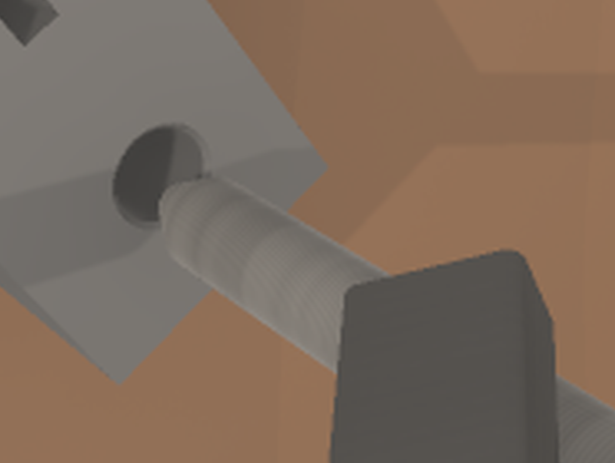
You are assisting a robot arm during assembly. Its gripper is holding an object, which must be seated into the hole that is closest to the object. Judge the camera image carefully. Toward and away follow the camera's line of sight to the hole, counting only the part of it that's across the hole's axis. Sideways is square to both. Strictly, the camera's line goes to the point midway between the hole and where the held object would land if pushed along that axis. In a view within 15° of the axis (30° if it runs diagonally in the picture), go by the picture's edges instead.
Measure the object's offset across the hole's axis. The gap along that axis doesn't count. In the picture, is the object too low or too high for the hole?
It's too low in the picture.
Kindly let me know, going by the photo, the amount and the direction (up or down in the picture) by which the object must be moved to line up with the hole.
Up, 1.3 mm
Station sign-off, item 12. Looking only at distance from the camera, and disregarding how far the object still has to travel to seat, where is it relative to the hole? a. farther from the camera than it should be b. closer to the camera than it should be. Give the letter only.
a
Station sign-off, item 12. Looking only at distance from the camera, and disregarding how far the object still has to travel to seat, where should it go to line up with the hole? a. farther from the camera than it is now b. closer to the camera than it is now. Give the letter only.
b
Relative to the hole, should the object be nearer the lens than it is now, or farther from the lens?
Nearer
